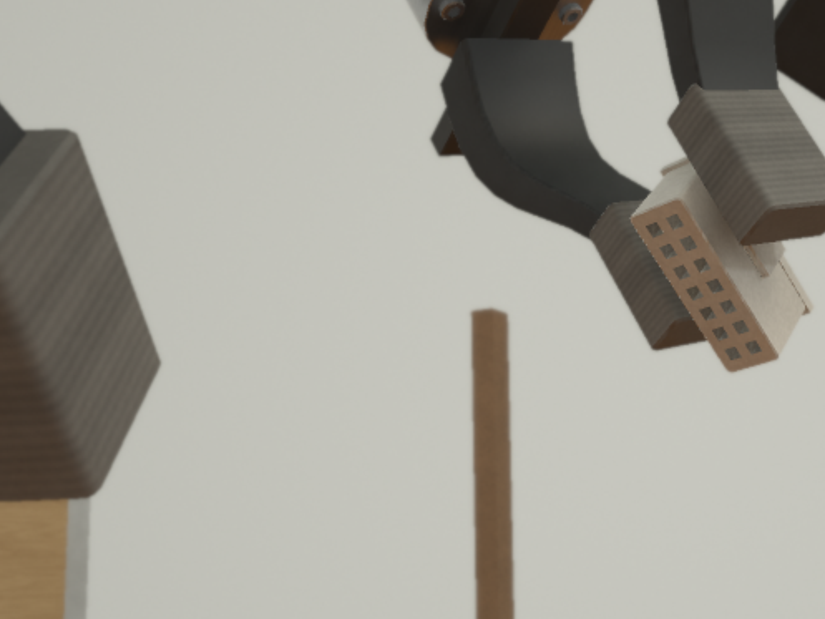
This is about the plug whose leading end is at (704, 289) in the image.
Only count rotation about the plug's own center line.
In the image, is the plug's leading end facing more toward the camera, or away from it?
Toward
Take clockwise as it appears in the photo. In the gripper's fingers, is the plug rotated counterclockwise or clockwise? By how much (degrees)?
Clockwise, 25°
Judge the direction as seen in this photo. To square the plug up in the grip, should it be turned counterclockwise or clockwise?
Counterclockwise
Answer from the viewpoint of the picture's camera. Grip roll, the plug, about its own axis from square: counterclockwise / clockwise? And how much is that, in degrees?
Clockwise, 25°
